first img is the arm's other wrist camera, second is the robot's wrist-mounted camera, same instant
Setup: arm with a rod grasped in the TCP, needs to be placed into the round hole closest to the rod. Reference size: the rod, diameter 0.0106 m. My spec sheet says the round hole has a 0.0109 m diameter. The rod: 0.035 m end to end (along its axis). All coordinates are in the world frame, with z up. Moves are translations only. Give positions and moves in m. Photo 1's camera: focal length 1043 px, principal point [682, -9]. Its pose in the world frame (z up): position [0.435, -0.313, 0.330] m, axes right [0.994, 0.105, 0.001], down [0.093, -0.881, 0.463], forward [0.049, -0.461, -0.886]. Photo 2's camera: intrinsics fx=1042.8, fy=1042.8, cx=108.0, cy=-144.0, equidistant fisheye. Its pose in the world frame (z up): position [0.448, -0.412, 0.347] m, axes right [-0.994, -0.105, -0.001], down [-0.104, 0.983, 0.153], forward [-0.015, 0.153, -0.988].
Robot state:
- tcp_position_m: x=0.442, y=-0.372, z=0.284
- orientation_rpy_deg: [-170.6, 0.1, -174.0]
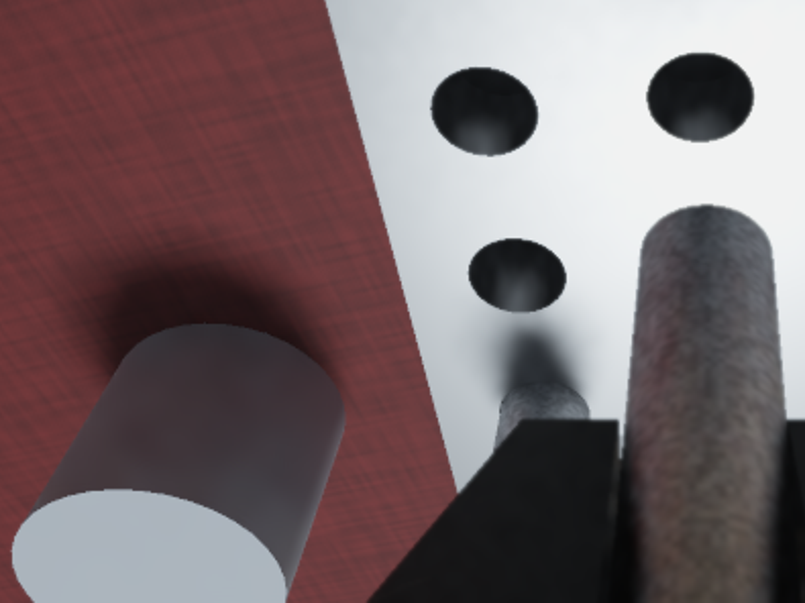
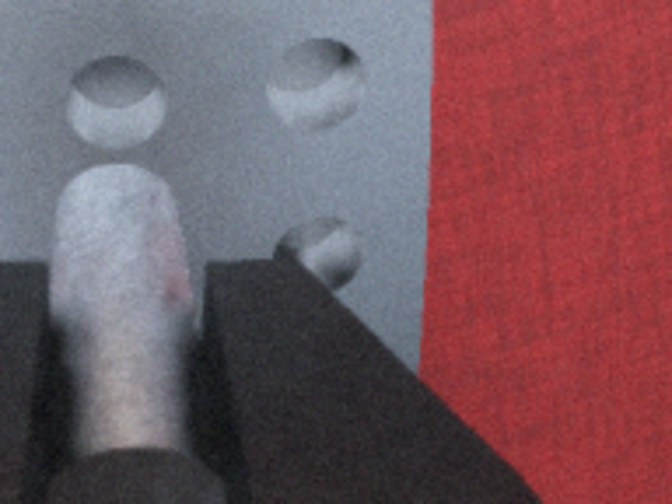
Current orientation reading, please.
[-170.6, 0.1, -174.0]
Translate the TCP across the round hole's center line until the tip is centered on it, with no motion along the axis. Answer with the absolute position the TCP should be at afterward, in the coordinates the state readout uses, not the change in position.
x=0.442, y=-0.373, z=0.284
